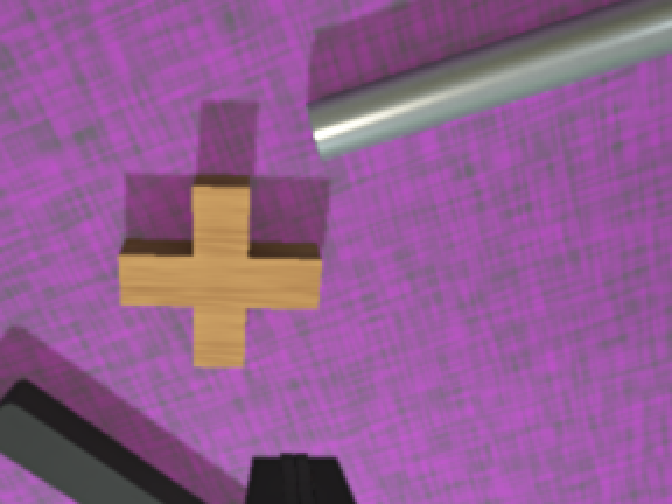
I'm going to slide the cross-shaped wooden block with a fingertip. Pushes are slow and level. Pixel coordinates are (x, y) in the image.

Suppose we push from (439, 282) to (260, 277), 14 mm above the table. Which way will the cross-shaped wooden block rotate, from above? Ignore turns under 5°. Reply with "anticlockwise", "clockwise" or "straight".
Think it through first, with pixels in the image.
In the image, it goes mostly left.
The center of mass is at (220, 273).
The push's line passes through the center of mass.
Pushing left, through the center of mass, slides it with almost no turn.
Answer: straight
